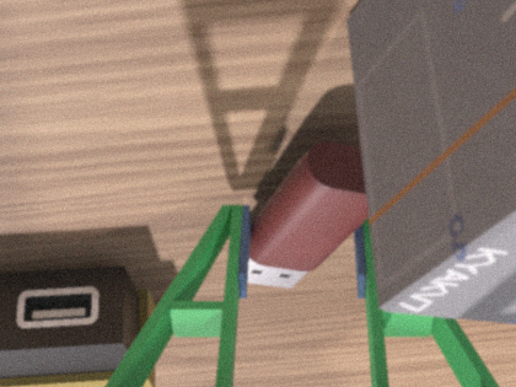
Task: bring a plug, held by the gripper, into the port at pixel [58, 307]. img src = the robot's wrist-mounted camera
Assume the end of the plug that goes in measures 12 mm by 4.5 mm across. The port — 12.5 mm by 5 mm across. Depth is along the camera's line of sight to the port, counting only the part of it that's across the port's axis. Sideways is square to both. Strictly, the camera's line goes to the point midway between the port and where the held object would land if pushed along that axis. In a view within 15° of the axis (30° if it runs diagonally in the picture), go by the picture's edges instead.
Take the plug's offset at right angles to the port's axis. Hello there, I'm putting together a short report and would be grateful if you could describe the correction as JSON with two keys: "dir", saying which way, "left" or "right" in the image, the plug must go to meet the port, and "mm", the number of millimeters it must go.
{"dir": "left", "mm": 37}
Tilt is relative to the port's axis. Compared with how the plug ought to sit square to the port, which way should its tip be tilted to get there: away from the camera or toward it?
Toward it
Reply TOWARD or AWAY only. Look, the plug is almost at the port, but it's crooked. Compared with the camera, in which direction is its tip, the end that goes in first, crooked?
AWAY
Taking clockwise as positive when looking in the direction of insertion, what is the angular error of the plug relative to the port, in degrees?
4°
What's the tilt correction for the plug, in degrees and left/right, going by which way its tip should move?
18° right
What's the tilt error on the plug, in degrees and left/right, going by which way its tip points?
18° left
